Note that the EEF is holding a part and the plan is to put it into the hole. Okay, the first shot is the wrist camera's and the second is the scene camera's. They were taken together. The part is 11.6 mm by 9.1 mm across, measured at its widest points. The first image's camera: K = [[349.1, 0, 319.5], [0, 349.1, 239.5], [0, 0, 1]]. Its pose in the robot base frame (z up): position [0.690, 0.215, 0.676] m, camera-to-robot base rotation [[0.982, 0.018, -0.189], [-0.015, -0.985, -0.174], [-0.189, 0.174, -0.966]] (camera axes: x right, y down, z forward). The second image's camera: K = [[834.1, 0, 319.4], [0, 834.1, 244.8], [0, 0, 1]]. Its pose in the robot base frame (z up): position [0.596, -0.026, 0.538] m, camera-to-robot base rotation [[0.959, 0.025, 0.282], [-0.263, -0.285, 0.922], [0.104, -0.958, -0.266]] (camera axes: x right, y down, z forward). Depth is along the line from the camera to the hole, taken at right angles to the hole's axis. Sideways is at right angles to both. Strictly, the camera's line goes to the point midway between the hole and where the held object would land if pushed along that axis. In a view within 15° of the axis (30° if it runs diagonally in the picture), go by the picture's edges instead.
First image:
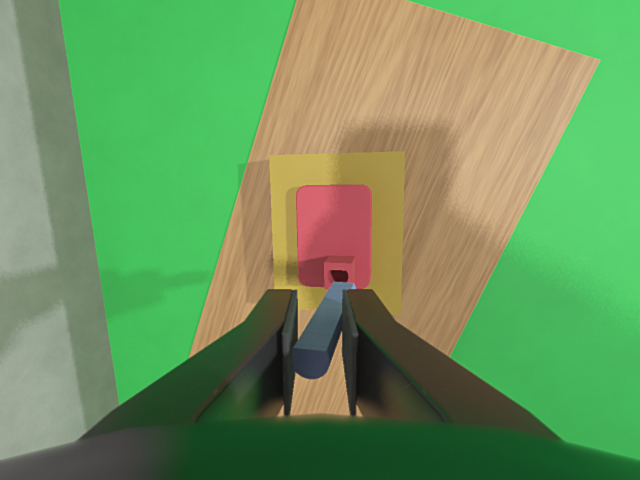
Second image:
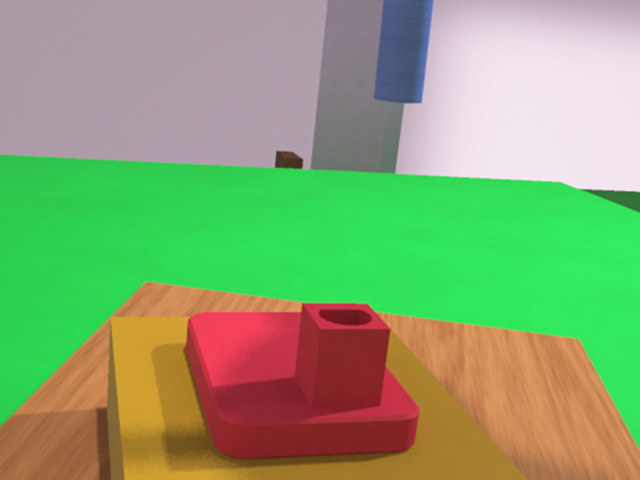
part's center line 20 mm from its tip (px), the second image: (406, 14)
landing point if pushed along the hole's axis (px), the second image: (371, 302)
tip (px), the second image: (397, 100)

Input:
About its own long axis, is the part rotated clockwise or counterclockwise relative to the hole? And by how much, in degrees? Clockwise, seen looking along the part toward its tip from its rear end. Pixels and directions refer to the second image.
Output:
clockwise, 1°

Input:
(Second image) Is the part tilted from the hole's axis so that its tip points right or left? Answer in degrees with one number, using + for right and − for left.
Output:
1
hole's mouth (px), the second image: (345, 315)
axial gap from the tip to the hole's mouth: 51.6 mm
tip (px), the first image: (343, 289)
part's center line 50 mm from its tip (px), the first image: (322, 334)
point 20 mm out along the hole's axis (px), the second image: (354, 236)

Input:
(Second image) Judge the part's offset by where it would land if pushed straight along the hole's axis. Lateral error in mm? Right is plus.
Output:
6.2 mm
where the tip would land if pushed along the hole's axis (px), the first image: (353, 262)
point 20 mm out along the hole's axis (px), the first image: (332, 286)
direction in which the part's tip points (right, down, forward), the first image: [0.21, -0.16, 0.96]

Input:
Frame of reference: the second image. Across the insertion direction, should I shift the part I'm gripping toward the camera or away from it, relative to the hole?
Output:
I should shift it toward the camera.
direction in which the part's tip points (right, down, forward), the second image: [-0.08, 0.96, 0.26]
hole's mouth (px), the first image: (337, 276)

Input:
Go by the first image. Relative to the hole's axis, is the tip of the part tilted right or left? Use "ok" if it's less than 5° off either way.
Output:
ok

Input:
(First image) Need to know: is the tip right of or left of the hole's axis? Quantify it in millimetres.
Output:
right, 5.5 mm

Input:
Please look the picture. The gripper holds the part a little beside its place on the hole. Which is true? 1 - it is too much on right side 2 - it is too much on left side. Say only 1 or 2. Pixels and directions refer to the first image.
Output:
1
